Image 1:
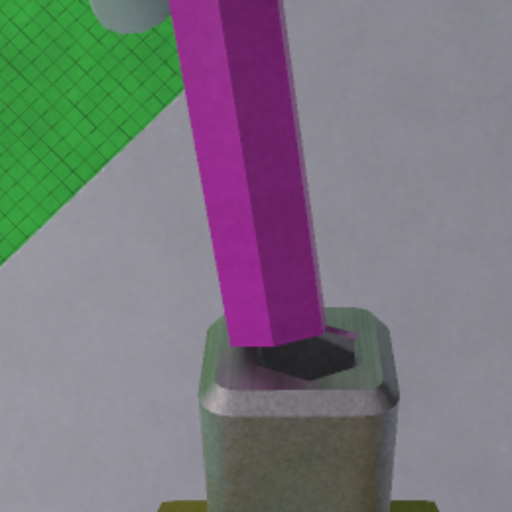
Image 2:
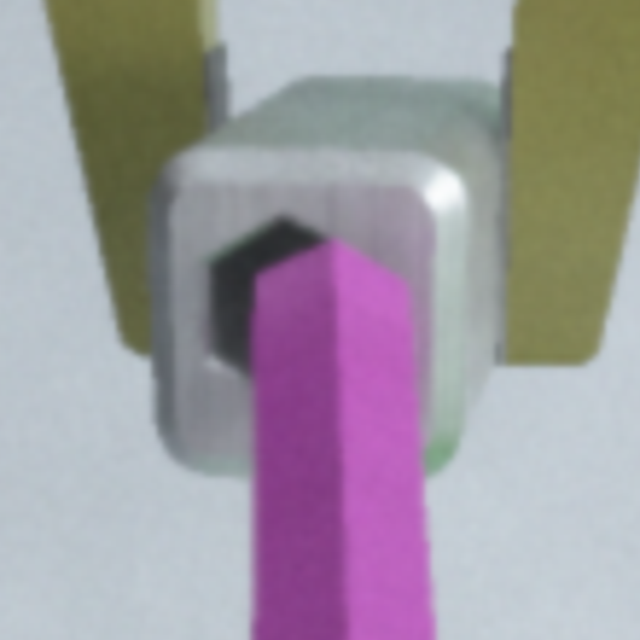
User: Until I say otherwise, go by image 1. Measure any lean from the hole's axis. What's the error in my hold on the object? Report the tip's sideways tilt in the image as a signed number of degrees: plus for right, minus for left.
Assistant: 8°

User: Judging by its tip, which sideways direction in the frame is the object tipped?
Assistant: Right

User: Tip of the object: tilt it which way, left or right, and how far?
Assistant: 8° to the left

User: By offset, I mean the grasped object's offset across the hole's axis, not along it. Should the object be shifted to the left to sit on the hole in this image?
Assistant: No

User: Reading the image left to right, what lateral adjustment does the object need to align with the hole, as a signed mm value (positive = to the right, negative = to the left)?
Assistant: +3.1 mm

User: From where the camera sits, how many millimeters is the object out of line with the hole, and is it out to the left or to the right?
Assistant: 3.1 mm, to the left

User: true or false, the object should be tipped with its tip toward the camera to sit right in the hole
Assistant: false

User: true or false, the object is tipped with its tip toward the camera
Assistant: true

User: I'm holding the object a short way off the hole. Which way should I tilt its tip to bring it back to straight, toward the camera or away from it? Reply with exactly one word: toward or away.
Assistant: away
